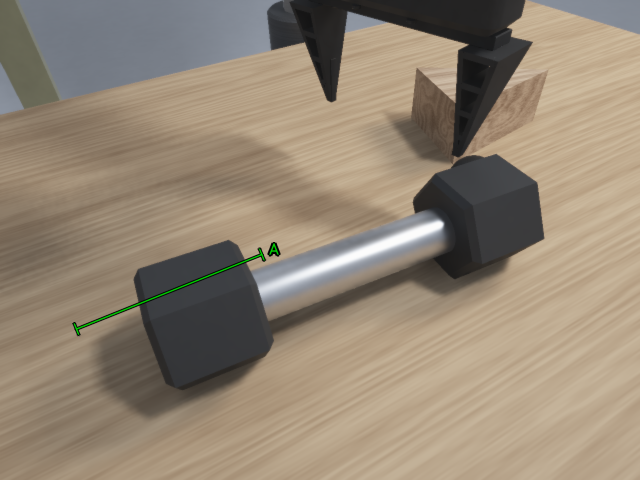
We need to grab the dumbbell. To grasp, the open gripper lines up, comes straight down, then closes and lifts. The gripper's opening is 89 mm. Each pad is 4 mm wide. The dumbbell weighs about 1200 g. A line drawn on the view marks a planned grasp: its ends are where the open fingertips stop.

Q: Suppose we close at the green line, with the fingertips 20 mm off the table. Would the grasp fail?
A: Yes
